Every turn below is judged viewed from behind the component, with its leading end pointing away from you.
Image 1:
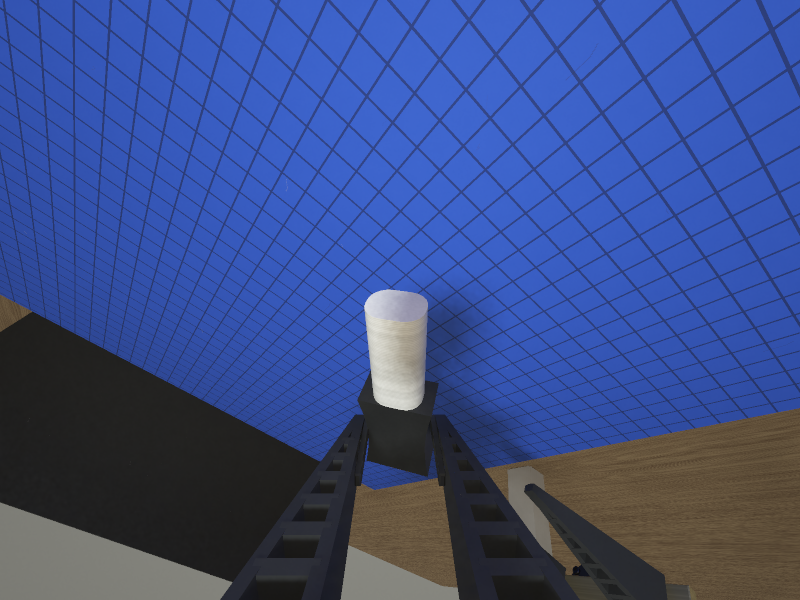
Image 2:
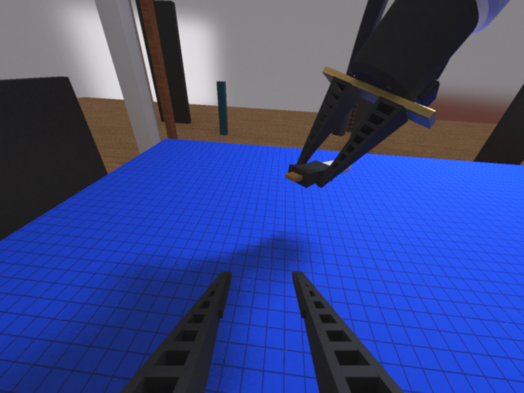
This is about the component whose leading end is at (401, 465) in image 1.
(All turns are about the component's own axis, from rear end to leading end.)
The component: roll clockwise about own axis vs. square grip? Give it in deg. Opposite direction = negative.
15
